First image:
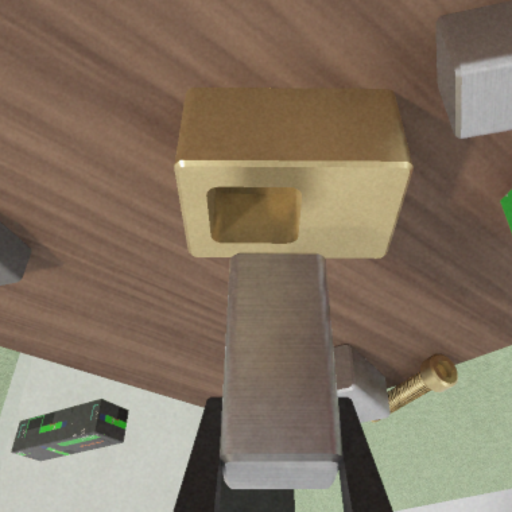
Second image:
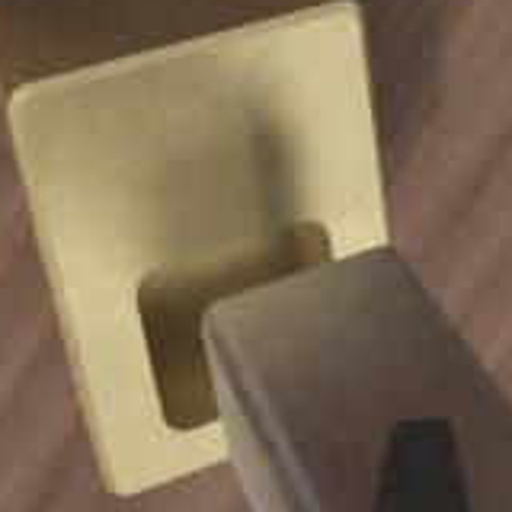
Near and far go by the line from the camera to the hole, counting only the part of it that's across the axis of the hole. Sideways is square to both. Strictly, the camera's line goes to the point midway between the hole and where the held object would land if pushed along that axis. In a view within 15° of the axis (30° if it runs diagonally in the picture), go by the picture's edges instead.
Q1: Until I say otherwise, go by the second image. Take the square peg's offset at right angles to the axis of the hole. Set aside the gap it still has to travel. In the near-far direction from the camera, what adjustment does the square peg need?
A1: Move it farther from the camera.

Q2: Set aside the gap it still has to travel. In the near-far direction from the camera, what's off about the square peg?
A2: It's too near the camera.

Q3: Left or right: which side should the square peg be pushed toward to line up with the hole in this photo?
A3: left
